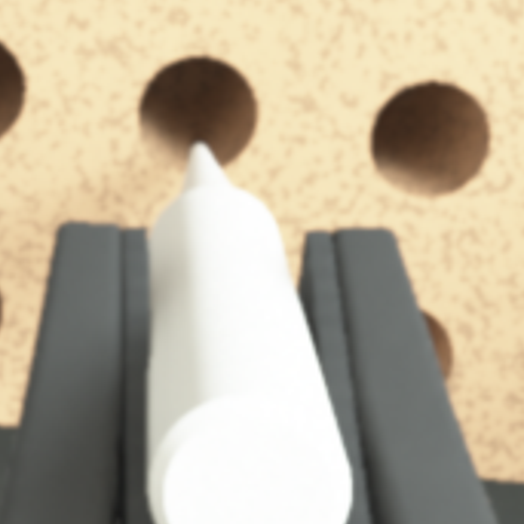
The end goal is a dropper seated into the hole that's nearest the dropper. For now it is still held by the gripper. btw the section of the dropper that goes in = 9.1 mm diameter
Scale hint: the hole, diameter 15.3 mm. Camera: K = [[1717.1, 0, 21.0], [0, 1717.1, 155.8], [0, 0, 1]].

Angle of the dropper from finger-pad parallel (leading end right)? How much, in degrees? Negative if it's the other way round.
2.1
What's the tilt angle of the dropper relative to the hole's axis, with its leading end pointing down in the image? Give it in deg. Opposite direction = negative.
1.5
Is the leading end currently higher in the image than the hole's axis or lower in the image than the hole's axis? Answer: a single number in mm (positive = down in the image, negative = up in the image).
4.0
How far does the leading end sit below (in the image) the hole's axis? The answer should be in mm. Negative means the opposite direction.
4.0
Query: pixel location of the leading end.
[199, 151]
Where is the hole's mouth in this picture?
[197, 114]
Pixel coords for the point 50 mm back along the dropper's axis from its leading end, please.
[214, 255]
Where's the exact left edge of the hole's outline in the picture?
[137, 114]
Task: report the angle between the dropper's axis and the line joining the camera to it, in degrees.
11.7°
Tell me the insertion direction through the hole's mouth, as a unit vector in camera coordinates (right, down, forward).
[0.04, -0.23, 0.97]
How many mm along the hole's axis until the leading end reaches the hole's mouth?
Can't tell exactly when looking along the axis: about 0 to 7 mm. A side view would settle it.
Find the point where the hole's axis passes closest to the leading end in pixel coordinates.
[199, 119]
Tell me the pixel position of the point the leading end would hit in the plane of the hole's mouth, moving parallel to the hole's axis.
[197, 145]
